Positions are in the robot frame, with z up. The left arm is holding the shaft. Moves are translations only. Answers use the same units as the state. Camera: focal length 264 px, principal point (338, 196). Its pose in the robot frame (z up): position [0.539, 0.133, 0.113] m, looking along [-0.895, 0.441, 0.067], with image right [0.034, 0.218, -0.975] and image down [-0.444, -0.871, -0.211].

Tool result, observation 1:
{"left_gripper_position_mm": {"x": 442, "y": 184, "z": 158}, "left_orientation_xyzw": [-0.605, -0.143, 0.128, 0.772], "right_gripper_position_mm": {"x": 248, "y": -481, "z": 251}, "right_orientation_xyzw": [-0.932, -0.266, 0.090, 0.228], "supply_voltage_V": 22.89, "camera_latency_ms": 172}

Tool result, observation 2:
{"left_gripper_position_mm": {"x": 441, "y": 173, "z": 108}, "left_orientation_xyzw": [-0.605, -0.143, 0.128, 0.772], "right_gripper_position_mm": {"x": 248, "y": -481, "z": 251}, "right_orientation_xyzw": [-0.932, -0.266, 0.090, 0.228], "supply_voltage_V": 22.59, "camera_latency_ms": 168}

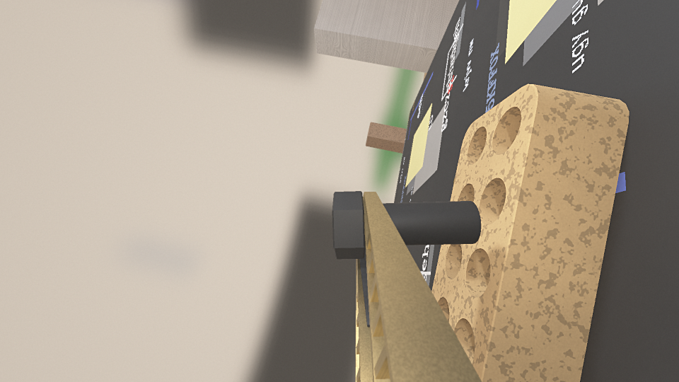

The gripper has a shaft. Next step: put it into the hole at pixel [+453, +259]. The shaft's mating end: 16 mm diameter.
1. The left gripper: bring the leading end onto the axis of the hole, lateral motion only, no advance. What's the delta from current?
{"x": -43, "y": -2, "z": 0}
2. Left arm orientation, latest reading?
[-0.605, -0.143, 0.128, 0.772]
